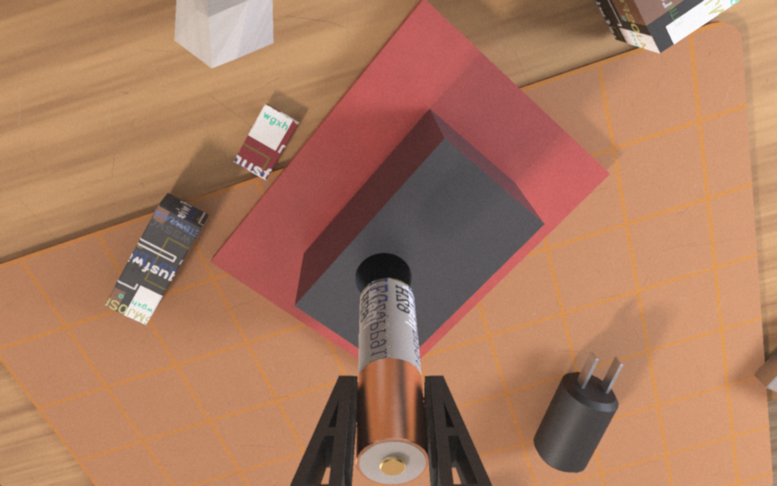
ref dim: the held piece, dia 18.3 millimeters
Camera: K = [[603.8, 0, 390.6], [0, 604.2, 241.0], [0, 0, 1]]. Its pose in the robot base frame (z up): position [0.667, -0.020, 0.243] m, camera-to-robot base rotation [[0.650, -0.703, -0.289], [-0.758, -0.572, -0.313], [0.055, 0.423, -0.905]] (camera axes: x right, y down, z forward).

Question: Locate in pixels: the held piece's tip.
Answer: (387, 299)
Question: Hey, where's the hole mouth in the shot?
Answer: (383, 278)
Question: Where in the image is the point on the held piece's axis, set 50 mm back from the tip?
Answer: (391, 415)
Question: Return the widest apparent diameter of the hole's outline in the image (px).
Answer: 57 px
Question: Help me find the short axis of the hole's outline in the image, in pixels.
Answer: 49 px
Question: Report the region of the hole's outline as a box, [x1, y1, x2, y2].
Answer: [355, 252, 411, 302]
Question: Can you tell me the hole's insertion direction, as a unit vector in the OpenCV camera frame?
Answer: [-0.05, -0.42, 0.90]
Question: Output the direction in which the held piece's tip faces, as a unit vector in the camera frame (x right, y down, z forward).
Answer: [-0.03, -0.55, 0.84]
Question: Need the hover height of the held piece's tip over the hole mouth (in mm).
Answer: 17.2 mm
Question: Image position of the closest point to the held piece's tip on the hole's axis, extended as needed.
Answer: (385, 302)
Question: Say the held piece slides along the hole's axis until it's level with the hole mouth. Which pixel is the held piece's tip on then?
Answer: (384, 275)
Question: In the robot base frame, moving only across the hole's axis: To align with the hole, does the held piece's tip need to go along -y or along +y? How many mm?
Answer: -y, 0.4 mm
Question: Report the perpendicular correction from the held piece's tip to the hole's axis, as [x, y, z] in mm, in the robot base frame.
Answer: [-1.3, -0.4, 0.0]
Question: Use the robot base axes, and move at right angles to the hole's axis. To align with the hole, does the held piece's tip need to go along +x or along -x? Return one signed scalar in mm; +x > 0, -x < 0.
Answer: -1.3
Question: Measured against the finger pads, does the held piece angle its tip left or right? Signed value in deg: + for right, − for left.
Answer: -2
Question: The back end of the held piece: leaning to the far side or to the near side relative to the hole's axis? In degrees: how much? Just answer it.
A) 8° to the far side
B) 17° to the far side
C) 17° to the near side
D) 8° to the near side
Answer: A
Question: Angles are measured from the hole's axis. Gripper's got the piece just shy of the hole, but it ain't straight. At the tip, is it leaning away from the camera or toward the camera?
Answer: Toward
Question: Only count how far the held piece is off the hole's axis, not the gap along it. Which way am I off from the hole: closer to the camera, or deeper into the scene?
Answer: Closer to the camera.
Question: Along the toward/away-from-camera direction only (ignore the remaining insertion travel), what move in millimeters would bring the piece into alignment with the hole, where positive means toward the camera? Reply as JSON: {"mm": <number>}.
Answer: {"mm": -1.2}
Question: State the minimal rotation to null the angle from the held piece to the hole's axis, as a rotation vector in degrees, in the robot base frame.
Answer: [-4, 7, 0]
